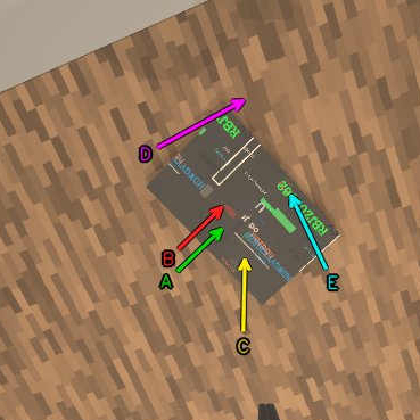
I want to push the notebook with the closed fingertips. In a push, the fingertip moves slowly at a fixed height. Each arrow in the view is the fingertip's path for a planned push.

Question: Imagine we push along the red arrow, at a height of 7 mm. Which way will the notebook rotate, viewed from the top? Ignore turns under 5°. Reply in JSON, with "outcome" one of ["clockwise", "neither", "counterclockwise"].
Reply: {"outcome": "clockwise"}
